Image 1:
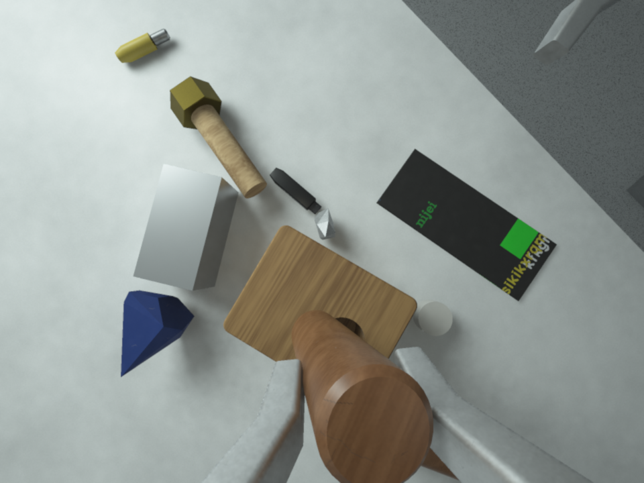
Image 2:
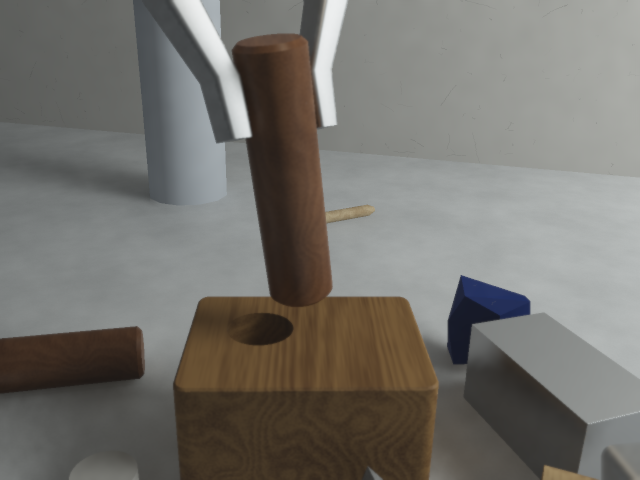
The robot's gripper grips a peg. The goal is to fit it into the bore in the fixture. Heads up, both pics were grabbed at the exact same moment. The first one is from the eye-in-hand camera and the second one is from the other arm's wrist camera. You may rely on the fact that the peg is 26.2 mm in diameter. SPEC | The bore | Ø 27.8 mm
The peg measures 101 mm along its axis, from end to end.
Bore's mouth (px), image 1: [341, 340]
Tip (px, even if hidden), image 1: [315, 334]
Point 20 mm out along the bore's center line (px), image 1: [344, 350]
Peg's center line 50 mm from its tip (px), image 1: [332, 360]
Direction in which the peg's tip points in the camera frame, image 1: [-0.13, 0.09, 0.99]
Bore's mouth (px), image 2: [260, 328]
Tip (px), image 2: [301, 292]
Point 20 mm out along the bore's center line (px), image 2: [259, 285]
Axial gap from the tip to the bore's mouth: 1.6 cm
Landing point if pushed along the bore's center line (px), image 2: [301, 326]
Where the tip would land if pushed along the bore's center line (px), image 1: [315, 327]
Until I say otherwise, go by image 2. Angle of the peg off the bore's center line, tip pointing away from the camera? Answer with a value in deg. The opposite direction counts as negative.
+5
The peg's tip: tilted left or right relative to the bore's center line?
Right
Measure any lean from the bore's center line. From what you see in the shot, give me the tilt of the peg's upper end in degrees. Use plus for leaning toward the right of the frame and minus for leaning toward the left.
-7°
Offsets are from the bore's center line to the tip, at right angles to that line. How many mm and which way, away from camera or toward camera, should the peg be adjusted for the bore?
1 mm toward the camera.
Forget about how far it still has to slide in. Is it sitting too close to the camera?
No
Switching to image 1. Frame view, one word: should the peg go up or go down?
down
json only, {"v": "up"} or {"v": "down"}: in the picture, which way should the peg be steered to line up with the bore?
{"v": "down"}
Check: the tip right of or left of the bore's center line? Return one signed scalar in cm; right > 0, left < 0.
-1.6
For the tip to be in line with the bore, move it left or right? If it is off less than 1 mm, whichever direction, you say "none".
Right
